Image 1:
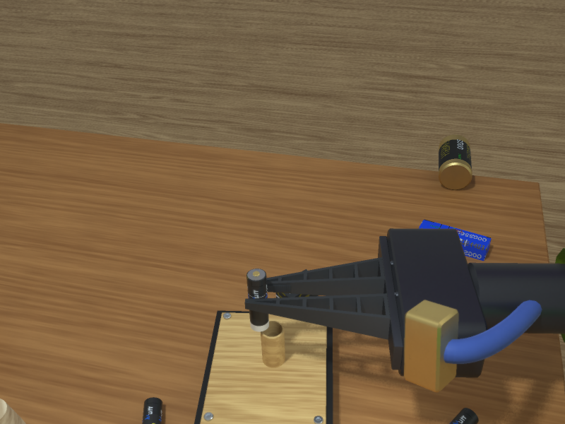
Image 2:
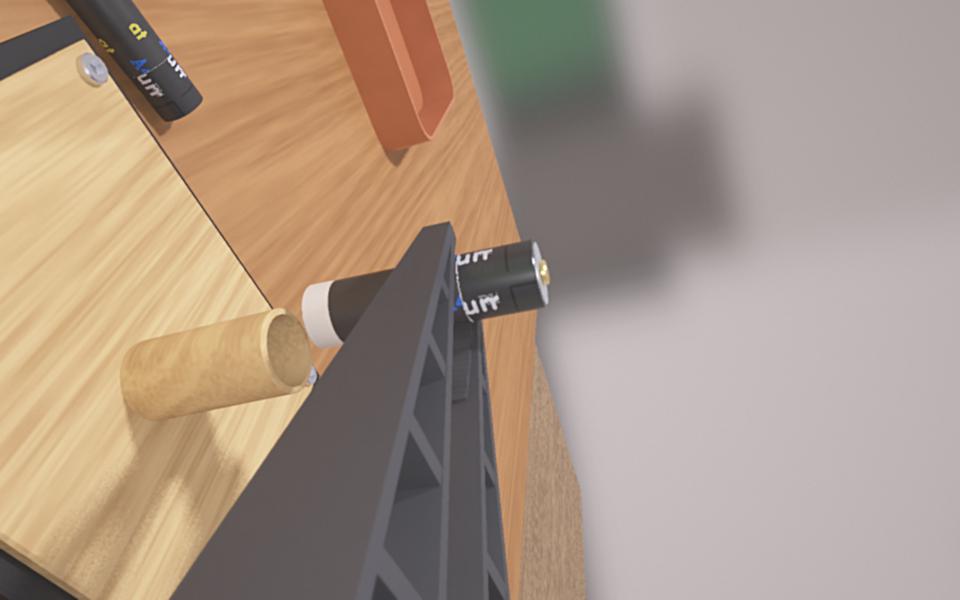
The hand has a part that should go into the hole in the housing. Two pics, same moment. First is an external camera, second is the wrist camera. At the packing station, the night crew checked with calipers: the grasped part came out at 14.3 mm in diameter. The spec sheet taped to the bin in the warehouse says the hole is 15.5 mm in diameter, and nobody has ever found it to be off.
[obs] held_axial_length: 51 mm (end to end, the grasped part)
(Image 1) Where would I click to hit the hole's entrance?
(272, 329)

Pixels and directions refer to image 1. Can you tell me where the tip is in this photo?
(259, 325)

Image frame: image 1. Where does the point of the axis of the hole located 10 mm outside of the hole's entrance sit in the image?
(271, 319)

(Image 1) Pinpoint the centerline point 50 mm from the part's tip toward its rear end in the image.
(256, 274)

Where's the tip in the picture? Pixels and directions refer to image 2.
(317, 316)

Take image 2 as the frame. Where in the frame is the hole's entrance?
(289, 350)

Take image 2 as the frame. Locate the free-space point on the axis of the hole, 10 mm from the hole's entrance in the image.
(331, 340)

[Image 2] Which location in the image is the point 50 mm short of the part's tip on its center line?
(541, 273)

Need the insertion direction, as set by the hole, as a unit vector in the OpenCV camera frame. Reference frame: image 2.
[-0.95, 0.21, 0.22]

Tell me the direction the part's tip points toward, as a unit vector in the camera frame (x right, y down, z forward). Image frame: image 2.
[-0.96, 0.18, 0.20]

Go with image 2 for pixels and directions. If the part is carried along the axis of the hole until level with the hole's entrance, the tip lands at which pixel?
(301, 320)

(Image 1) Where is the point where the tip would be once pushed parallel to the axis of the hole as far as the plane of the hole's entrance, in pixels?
(260, 329)

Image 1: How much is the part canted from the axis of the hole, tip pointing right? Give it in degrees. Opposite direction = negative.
0

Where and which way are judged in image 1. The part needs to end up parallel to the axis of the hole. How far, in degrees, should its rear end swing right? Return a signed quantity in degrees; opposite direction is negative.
0

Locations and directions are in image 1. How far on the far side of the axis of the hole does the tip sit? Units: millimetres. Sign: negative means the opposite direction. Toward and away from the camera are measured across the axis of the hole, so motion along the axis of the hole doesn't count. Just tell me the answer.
+1.0

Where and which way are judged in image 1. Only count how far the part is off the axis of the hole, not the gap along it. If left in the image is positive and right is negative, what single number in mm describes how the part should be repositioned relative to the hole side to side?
-9.2 mm

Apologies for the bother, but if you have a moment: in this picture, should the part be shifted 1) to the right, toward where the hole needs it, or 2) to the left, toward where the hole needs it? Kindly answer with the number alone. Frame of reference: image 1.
1

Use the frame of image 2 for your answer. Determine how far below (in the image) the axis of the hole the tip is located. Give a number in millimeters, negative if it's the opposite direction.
-5.6

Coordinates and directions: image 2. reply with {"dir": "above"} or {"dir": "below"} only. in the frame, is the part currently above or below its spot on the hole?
{"dir": "above"}
